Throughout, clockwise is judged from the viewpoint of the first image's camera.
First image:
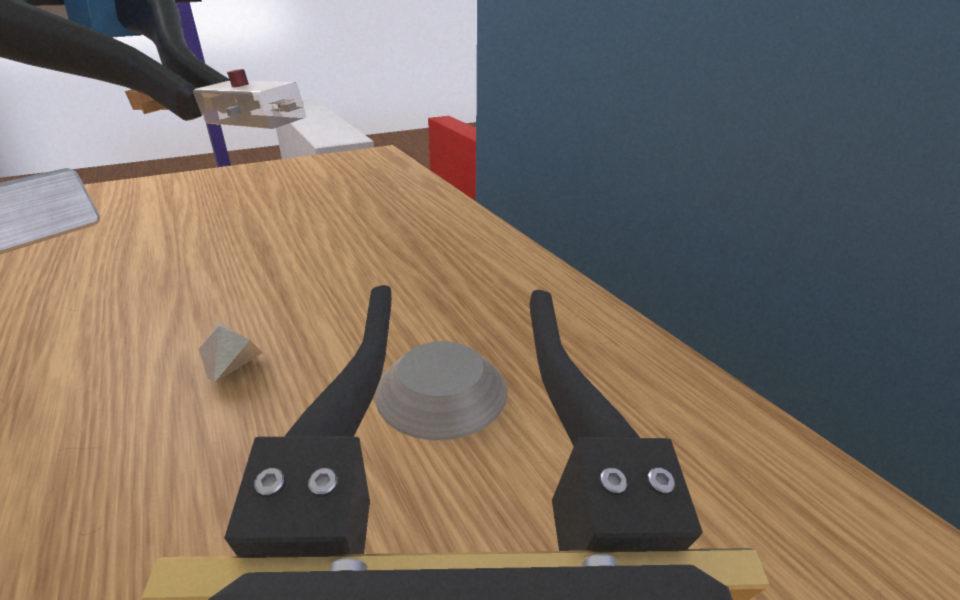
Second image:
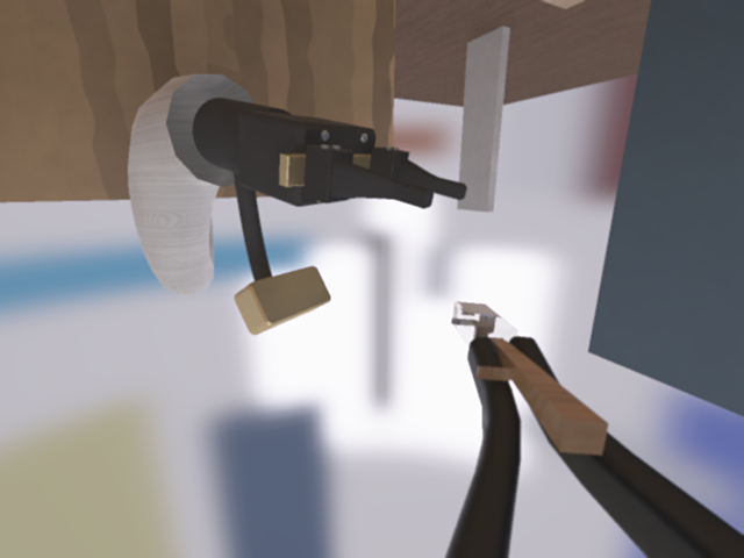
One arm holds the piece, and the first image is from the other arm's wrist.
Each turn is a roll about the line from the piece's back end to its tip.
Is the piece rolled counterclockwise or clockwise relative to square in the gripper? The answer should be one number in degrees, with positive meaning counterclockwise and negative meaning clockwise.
4
